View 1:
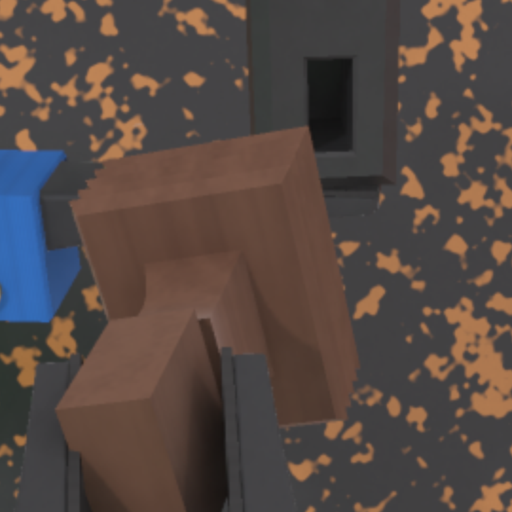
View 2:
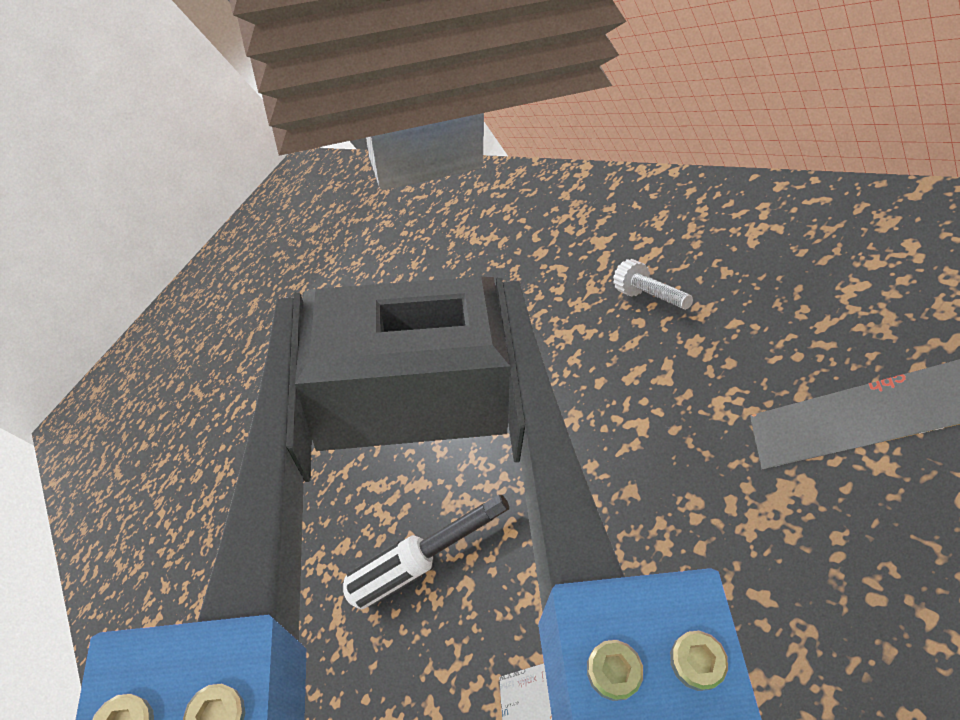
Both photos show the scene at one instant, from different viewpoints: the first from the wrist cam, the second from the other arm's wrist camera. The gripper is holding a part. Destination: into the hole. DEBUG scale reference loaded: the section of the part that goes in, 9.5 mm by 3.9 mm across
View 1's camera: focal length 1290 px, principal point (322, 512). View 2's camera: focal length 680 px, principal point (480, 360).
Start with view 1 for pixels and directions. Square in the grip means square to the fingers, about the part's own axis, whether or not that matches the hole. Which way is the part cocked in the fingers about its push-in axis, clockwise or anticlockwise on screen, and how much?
anticlockwise, 12.2°
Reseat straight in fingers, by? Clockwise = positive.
+12.2°
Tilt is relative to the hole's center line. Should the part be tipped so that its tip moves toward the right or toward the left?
Its tip should move toward the left.
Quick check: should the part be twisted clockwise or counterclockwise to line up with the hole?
clockwise
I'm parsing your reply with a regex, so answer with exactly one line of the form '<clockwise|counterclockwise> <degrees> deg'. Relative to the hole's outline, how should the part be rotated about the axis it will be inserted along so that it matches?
clockwise 11.5 deg
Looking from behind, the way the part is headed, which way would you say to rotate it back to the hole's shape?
Clockwise.
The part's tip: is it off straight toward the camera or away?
Away, by 3.3°.
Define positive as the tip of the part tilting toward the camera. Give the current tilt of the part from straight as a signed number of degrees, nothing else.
-3.3
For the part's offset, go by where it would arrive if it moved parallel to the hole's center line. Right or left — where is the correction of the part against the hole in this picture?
Right
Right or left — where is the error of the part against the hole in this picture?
Left
